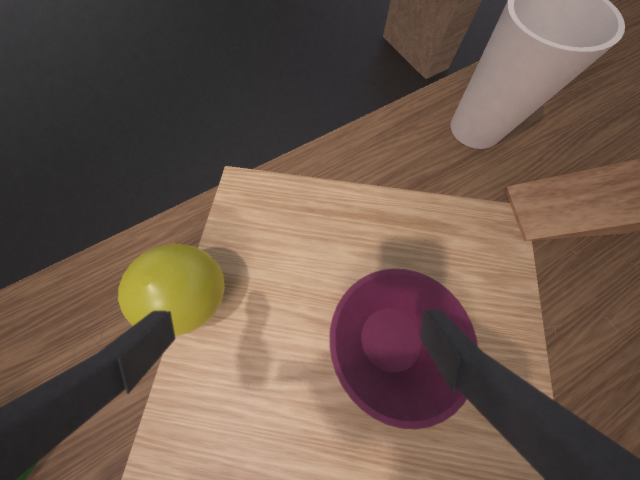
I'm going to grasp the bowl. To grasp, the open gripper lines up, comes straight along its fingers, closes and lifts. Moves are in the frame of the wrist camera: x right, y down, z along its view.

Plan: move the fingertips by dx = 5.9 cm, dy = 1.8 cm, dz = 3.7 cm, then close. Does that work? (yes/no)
yes

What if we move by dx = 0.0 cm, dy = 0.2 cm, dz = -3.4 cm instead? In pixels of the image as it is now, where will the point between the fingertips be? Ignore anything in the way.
[286, 367]

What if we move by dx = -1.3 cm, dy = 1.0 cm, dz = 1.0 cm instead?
[272, 338]

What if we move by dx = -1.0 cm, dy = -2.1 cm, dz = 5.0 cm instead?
[288, 265]

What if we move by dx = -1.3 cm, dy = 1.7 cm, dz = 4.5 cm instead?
[283, 326]

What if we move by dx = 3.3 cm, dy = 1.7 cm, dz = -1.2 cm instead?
[378, 379]

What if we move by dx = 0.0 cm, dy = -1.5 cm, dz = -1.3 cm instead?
[294, 298]

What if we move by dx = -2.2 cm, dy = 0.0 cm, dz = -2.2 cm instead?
[228, 345]

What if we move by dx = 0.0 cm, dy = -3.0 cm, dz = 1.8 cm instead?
[300, 254]
